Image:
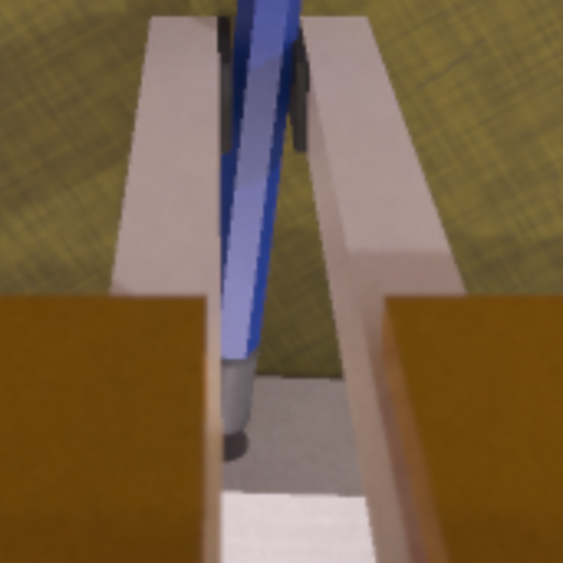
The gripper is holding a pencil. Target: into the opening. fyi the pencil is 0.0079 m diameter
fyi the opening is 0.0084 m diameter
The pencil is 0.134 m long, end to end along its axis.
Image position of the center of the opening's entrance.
[219, 441]
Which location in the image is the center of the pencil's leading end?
[221, 418]
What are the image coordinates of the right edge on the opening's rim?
[248, 443]
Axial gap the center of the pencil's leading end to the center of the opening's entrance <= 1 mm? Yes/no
No
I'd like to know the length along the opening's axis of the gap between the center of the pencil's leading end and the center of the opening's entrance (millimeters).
4.0 mm
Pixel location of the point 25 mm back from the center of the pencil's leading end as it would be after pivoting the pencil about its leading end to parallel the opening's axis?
[227, 263]
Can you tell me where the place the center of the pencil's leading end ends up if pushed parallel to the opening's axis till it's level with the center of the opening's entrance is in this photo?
[220, 442]
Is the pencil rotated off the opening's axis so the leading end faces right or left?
Left
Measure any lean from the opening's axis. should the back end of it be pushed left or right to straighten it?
left
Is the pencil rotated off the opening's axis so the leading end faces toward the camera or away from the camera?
Away
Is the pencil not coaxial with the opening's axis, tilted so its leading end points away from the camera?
Yes
